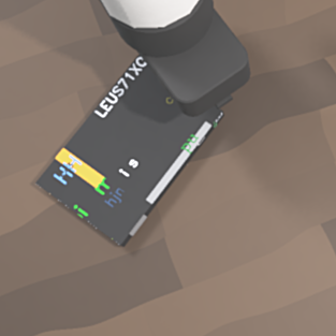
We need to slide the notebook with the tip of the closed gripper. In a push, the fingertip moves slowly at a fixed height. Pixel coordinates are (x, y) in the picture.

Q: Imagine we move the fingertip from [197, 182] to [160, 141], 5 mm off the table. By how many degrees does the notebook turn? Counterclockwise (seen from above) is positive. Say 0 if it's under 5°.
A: 18
